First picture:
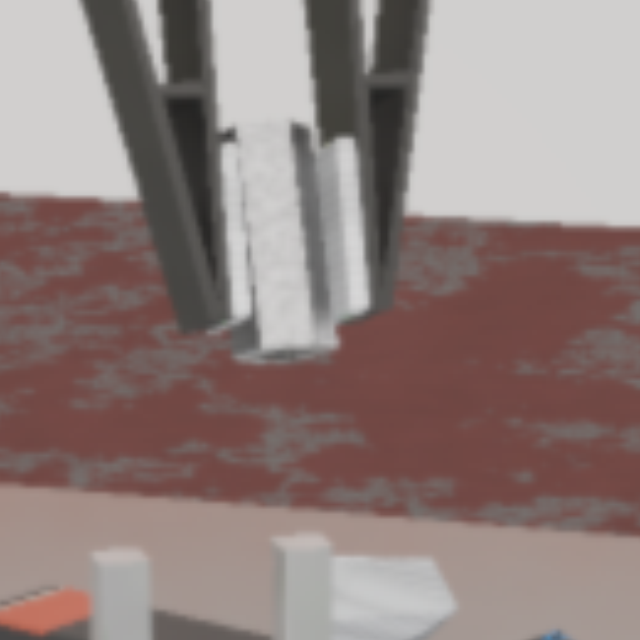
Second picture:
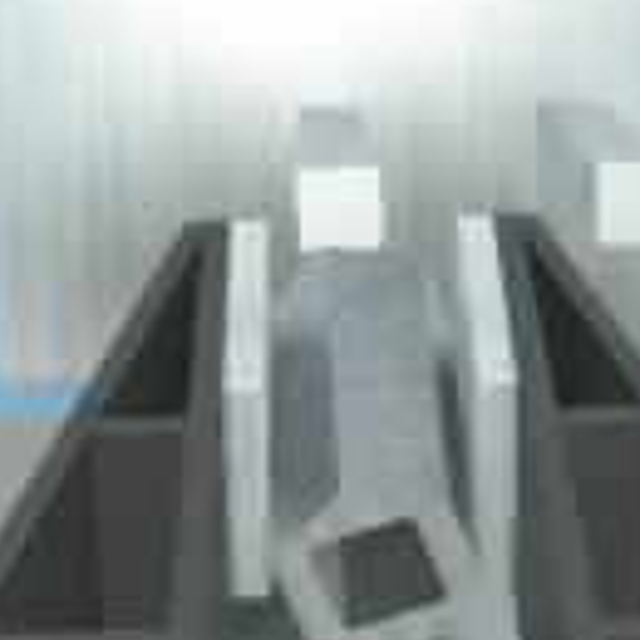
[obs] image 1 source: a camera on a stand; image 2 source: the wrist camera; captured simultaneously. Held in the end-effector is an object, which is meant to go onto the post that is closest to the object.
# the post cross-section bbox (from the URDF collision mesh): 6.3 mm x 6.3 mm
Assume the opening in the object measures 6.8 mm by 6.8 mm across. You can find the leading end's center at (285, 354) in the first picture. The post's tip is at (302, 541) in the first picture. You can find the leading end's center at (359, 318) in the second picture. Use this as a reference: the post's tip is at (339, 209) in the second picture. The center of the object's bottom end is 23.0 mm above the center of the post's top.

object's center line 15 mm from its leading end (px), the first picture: (271, 236)
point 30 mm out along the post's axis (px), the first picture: (301, 306)
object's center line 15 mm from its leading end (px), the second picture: (368, 444)
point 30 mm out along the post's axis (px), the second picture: (348, 272)
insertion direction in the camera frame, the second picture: [-0.03, -0.10, 0.99]
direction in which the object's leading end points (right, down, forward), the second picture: [-0.05, -0.47, 0.88]
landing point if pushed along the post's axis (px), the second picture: (351, 264)
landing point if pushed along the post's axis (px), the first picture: (286, 533)
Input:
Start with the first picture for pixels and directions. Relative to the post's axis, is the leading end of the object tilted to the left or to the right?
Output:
right
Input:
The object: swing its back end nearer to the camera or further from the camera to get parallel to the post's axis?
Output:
nearer
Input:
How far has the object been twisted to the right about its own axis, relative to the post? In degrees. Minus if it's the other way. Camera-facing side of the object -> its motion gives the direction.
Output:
20.2
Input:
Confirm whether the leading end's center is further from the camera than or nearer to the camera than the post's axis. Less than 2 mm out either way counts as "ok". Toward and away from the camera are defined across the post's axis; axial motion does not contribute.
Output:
further
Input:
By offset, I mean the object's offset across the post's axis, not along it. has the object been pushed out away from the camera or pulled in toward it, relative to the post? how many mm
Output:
pushed out away from the camera, 4.0 mm
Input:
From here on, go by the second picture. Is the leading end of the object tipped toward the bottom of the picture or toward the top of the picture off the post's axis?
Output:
up
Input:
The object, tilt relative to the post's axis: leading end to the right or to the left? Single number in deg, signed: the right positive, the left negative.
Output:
-0.9
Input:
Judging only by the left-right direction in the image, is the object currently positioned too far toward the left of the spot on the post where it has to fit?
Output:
No
